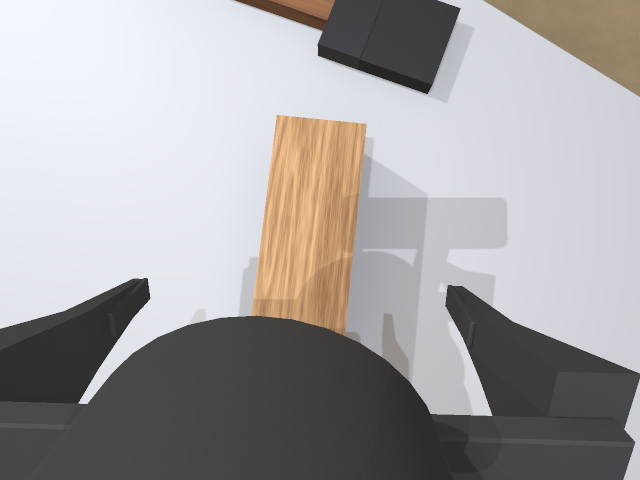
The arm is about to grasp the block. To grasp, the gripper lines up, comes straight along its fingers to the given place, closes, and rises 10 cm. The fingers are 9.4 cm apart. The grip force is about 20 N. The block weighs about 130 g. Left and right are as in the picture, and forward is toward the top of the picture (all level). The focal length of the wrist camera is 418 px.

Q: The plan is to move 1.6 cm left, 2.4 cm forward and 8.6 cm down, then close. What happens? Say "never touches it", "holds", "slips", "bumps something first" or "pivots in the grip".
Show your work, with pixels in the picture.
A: Open fingertips: (189, 241) and (367, 245)
Their height above the table: 2.5 cm
Way in: clear.
The fingers overlap it by 2.1 cm from their tips.
Width at the pads: 4.6 cm
Once gripped, the pads press on it about 5° from head-on.
Weight: about 130 g
Center of mass: (310, 235)
The pads can hold that.
Answer: holds

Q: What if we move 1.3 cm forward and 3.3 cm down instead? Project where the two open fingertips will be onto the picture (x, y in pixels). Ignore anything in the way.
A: (186, 256) and (421, 261)

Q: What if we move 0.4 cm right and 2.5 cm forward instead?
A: (164, 210) and (455, 215)
